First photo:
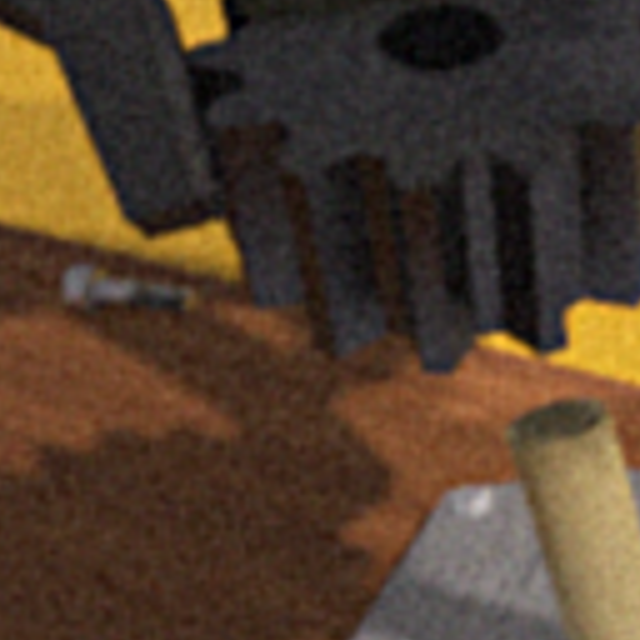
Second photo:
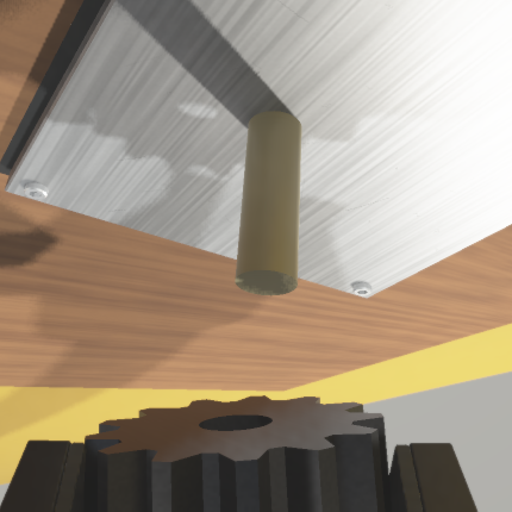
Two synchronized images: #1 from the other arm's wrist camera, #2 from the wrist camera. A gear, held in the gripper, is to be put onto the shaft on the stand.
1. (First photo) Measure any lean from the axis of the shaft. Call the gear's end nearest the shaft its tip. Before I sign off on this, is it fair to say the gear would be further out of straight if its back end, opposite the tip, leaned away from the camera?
No
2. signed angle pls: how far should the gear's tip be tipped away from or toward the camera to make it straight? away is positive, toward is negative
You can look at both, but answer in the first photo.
-23°
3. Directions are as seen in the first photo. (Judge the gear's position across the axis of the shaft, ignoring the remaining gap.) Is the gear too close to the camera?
No.
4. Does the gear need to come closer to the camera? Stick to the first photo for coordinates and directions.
Yes.
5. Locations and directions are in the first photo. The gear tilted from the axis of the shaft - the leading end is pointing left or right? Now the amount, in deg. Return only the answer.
Left, 9°
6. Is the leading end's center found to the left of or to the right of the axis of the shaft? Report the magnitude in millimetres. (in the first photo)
Left, 3 mm
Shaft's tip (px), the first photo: [556, 421]
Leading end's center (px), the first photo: [458, 216]
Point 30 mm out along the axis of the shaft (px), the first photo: [461, 89]
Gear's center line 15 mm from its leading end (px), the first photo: [443, 62]
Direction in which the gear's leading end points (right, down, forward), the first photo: [0.00, 0.70, 0.71]
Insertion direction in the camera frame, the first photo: [0.23, 0.89, 0.40]
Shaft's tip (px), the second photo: [266, 283]
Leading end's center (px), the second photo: [235, 422]
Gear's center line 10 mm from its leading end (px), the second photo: [239, 509]
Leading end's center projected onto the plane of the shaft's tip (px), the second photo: [246, 276]
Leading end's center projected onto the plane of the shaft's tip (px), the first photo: [520, 424]
